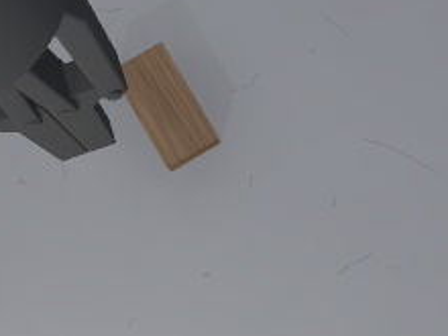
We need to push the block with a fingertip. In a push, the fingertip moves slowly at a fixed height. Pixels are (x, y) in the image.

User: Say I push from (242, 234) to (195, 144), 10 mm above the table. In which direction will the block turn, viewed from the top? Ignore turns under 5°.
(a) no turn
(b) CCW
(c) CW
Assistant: a
